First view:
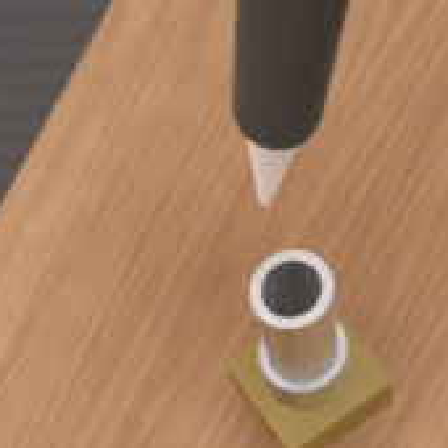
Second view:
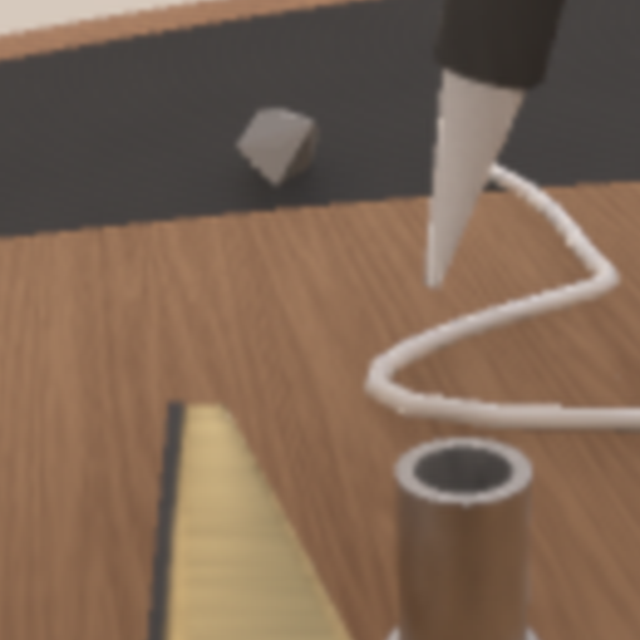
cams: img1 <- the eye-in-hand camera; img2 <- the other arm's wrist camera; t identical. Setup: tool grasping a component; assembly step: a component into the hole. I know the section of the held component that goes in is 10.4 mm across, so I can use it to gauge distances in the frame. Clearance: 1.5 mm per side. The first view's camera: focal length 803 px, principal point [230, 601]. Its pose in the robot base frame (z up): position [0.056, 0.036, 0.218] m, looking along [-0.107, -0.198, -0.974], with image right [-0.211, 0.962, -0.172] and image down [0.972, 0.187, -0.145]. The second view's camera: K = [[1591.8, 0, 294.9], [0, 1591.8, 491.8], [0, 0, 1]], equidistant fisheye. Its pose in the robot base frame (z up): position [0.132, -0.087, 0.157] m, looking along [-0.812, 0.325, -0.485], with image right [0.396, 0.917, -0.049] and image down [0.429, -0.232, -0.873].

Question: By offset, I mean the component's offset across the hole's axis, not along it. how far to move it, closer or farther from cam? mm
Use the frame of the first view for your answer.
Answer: closer, 4 mm
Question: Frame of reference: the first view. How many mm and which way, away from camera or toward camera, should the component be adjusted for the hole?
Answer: 4 mm toward the camera.
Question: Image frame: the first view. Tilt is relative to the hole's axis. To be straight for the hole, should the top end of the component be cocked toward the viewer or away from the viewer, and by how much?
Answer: Away from the viewer, 11°
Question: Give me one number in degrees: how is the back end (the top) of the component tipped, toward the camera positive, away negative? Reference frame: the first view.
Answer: +11°
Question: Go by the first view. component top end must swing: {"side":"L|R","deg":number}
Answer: {"side":"L","deg":10}
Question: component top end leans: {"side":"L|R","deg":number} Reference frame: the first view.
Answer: {"side":"R","deg":10}
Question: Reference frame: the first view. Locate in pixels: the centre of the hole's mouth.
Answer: [291, 289]
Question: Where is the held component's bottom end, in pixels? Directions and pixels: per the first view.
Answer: [264, 199]
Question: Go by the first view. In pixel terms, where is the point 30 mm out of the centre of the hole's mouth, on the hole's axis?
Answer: [274, 201]
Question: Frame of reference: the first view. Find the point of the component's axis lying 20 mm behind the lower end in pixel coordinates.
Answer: [273, 138]
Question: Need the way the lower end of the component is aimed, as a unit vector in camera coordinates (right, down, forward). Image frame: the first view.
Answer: [-0.03, -0.01, 1.00]
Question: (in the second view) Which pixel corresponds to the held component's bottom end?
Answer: [431, 284]
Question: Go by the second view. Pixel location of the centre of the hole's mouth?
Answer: [463, 469]
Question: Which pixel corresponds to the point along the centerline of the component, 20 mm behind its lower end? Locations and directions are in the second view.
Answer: [470, 135]
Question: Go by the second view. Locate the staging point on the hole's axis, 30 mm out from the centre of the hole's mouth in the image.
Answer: [462, 257]
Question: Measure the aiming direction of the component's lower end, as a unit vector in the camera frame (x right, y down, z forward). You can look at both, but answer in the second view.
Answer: [-0.20, 0.85, 0.49]
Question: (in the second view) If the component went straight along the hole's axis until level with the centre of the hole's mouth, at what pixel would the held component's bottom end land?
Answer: [434, 466]
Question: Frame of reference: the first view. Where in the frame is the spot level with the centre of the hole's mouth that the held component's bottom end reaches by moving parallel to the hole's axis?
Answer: [280, 275]
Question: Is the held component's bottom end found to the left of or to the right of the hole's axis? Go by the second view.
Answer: left
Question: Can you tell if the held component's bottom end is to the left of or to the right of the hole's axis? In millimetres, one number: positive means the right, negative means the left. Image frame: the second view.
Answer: -4
